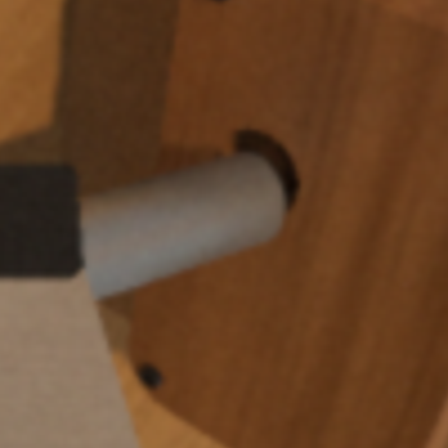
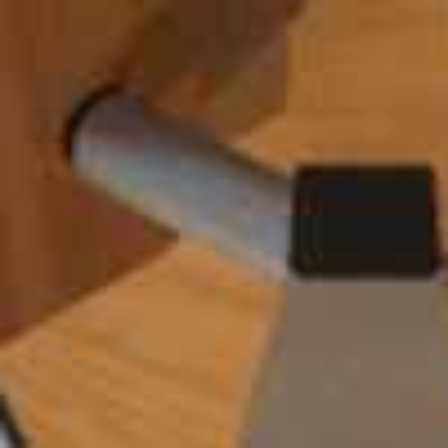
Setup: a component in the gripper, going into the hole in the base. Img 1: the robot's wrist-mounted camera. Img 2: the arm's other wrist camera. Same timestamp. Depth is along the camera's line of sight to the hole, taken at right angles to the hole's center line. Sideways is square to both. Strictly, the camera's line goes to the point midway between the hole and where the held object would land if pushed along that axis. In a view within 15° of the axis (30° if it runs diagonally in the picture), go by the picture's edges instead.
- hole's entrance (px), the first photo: [257, 173]
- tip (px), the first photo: [261, 193]
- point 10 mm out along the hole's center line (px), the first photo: [214, 206]
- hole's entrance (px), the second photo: [102, 127]
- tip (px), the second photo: [95, 131]
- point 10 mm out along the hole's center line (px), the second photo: [148, 171]
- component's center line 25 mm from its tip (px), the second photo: [264, 220]
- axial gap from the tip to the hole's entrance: 1 mm
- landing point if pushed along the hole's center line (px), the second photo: [89, 124]
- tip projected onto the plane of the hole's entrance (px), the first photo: [267, 189]

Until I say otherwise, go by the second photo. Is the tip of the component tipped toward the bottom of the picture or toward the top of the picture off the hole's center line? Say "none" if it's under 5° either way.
down

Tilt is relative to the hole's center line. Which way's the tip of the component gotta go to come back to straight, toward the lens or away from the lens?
Away

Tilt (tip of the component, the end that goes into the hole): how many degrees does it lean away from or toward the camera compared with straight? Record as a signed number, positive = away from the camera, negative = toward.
-10.6°

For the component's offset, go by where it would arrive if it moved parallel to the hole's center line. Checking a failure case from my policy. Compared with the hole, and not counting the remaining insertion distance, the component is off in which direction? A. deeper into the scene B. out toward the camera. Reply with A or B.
B

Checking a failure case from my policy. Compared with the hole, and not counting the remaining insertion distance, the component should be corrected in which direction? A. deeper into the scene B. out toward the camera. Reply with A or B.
A
